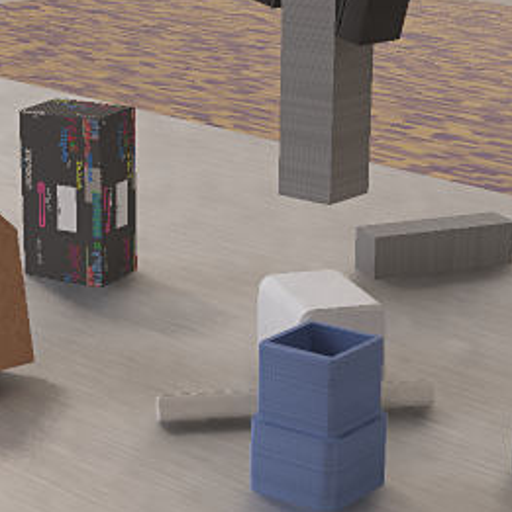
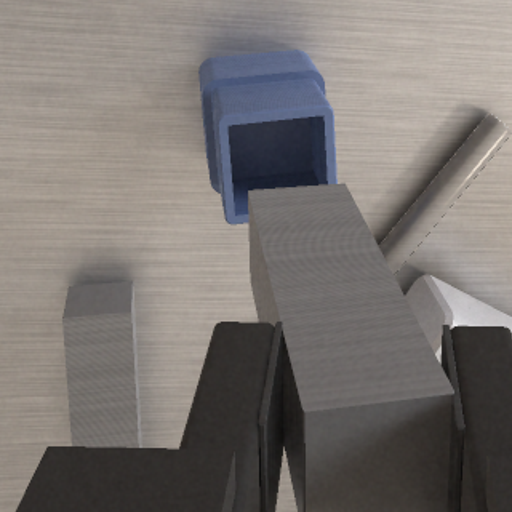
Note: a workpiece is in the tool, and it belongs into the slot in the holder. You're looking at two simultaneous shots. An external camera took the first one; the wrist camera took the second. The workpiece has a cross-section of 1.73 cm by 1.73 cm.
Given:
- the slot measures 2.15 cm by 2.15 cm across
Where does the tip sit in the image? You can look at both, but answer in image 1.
(323, 194)

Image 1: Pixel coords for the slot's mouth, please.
(321, 339)

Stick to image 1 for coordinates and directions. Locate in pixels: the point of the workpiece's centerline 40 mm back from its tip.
(327, 45)

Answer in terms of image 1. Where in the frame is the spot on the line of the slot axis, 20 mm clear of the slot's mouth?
(323, 271)

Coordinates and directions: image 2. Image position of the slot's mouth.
(279, 165)

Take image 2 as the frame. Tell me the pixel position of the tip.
(297, 231)

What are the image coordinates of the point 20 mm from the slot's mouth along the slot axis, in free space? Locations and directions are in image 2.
(291, 200)

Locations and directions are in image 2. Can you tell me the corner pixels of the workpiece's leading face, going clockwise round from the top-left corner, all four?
(247, 189), (344, 182), (344, 270), (250, 279)

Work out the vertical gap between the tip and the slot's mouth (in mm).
43.0 mm

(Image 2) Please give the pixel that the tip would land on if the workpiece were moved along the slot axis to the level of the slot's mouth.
(269, 149)

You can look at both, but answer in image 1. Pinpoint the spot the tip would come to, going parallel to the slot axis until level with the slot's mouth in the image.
(319, 344)

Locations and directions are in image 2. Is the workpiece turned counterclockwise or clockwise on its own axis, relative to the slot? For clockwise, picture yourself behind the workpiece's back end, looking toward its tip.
clockwise

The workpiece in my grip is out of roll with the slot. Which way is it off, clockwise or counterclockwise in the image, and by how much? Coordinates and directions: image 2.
Clockwise, by 3°.

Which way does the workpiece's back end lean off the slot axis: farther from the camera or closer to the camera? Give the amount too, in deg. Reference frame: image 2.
0°

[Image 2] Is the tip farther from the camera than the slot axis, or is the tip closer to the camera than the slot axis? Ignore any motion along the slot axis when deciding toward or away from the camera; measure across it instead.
closer
